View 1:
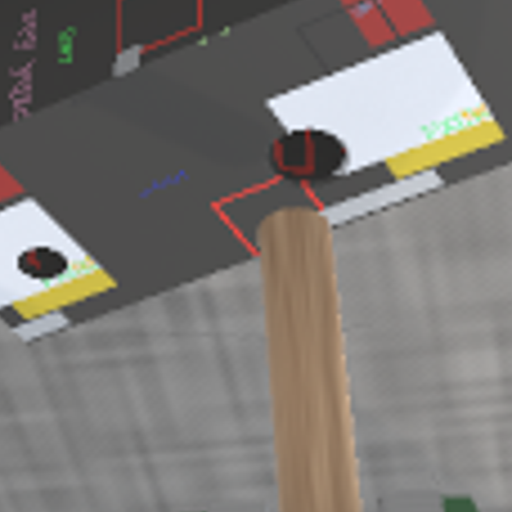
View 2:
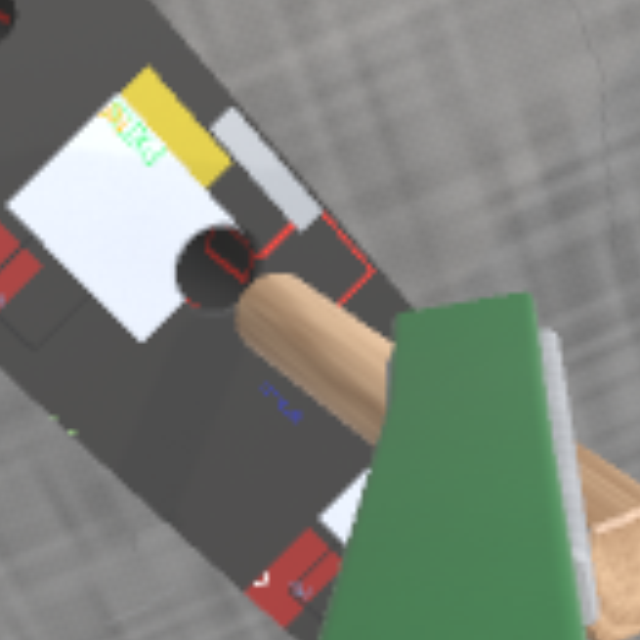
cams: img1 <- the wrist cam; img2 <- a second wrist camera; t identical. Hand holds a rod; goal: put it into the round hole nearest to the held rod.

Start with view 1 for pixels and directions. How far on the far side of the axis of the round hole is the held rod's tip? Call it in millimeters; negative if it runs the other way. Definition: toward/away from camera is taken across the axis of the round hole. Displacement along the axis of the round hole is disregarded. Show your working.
View 1: tip at (294, 231), round hole at (306, 159)
View 2: tip at (274, 312), round hole at (218, 270)
Let g be the gap along the axis, d the offset away from view 1's camera, and s the offset to the right in view 1
s ≈ -2.3 mm
In view 1 it looks 9.1 mm out along the axis: 0.73 g + 0.68 d = 9.1
In view 2 it looks -0.2 mm across the axis (down is positive): -0.86 d - 0.52 s = -0.2
Solving: g = 11.0 mm, d = 1.6 mm
Answer: 1.6

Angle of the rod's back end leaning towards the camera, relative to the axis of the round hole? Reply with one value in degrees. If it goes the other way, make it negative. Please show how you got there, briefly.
Tip at (294, 231)
30 mm back along its center line: (312, 428)
If it were straight, that would be at (307, 426)
The difference has a component of 2.1 px away from the camera
At about 4.73 px/mm, that's 2.1 / 4.73 = 0.4 mm
Its back end leans asin(0.4 / 30) = 1° that way, so its tip points towards the camera
Answer: -1
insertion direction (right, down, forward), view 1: [-0.06, -0.79, 0.61]
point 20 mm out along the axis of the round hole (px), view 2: (290, 328)
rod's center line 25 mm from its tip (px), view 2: (378, 390)
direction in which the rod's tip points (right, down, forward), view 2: [-0.48, -0.30, 0.82]
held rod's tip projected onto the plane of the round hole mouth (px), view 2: (236, 282)
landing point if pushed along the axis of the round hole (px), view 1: (290, 169)

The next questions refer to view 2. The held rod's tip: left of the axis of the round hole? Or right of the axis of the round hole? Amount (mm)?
2.1 mm right

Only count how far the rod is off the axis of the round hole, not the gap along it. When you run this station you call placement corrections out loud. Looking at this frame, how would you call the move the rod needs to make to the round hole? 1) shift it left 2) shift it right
1
